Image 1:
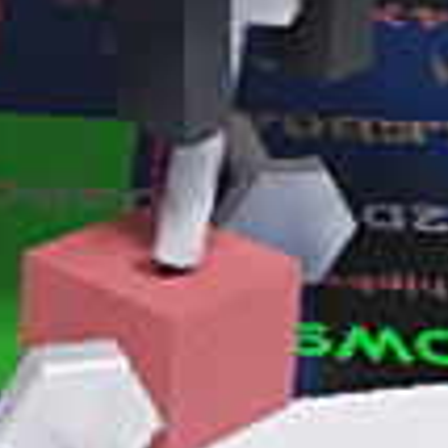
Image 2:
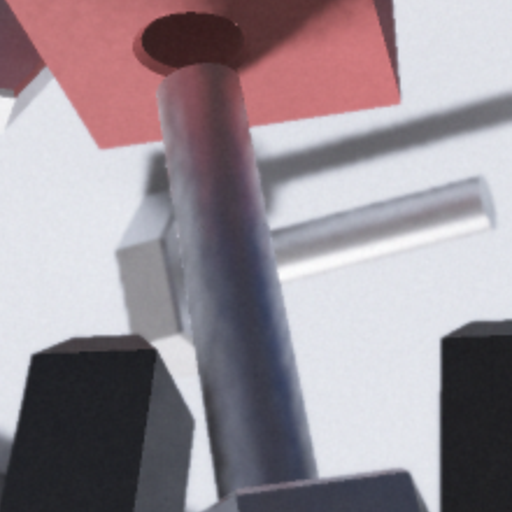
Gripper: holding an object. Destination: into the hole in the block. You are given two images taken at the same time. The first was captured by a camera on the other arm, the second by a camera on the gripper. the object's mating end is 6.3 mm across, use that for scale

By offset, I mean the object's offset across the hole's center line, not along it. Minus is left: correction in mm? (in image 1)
-2 mm
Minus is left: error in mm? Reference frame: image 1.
2 mm
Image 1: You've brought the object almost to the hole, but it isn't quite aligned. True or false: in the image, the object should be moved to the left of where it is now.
True
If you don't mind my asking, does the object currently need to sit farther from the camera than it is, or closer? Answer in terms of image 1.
farther
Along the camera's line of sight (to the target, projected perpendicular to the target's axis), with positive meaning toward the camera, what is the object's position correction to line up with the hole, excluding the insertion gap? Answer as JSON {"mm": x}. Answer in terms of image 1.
{"mm": -2}
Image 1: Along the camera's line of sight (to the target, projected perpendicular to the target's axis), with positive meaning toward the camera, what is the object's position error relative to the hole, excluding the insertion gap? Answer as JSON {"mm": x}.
{"mm": 2}
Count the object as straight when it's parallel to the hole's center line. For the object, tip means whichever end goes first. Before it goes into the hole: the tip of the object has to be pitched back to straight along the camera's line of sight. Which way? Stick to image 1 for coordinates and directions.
Away from the lens
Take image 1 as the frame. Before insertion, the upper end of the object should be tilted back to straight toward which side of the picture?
Left
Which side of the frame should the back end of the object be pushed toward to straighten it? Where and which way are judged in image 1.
Left
